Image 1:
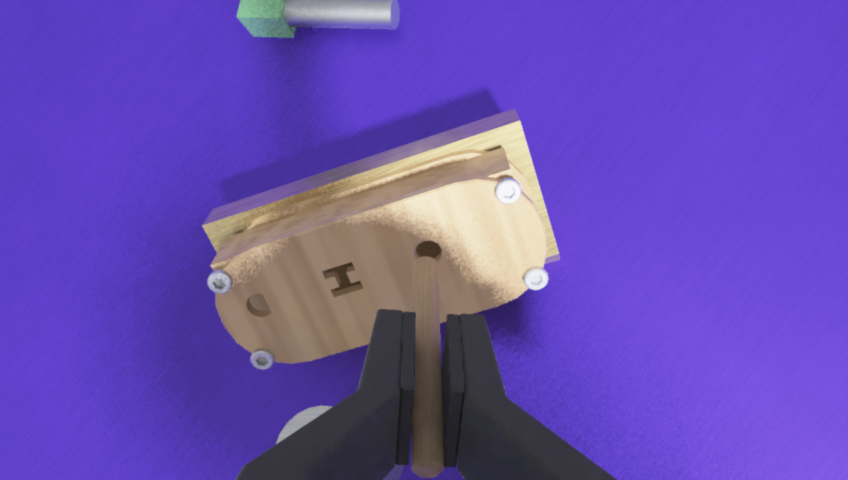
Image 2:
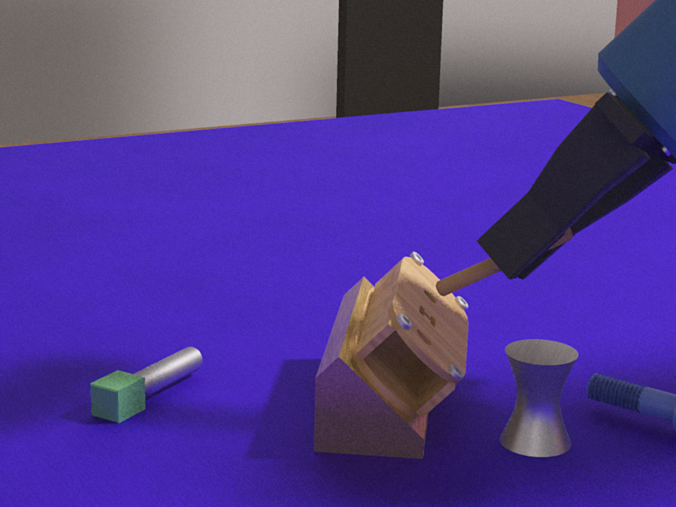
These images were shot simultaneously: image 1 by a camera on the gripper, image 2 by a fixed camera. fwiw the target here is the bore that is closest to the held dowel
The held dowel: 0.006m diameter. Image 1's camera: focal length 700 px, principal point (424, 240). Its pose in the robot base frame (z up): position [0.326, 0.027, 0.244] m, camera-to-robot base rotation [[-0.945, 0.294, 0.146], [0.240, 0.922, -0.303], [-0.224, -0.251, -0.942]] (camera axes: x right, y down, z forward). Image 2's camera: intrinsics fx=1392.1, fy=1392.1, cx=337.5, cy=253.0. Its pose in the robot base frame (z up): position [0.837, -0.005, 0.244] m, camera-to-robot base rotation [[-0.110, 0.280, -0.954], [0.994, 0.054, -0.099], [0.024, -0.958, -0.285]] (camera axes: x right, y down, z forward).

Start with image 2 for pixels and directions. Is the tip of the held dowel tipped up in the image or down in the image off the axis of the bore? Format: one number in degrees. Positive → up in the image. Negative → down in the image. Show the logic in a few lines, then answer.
Tip at (438, 289)
50 mm back along its center line: (563, 234)
If it were straight, that would be at (539, 197)
The difference has a component of 42.8 px down in the image
At about 2.83 px/mm, that's 42.8 / 2.83 = 15.1 mm
Its rear end leans asin(15.1 / 50) = 18° that way, so its tip points up in the image
So: 18
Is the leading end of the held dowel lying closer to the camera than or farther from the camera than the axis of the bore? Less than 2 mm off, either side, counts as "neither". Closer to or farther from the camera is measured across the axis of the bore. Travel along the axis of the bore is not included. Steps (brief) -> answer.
Image 2: tip at (438, 289), bore at (430, 296)
Image 1: tip at (425, 262), bore at (428, 253)
Let g be the gap along the axis, d the offset away from image 2's camera, and s the offset downward in image 2
s ≈ 0.2 mm
In image 2 it looks 3.8 mm out along the axis: 0.97 g + 0.25 d = 3.8
In image 1 it looks -0.9 mm across the axis (right is positive): 0.99 d + 0.12 s = -0.9
Solving: g = 4.2 mm, d = -0.9 mm
So: neither
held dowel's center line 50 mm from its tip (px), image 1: (427, 458)
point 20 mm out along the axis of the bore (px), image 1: (429, 296)
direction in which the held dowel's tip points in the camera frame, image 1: [-0.01, -0.70, 0.71]
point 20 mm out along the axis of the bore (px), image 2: (469, 260)
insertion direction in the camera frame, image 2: [-0.70, 0.66, 0.28]
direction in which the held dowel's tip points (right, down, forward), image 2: [-0.86, 0.40, 0.32]
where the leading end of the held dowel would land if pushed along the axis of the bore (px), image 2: (430, 297)
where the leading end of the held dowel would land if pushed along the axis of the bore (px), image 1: (425, 254)
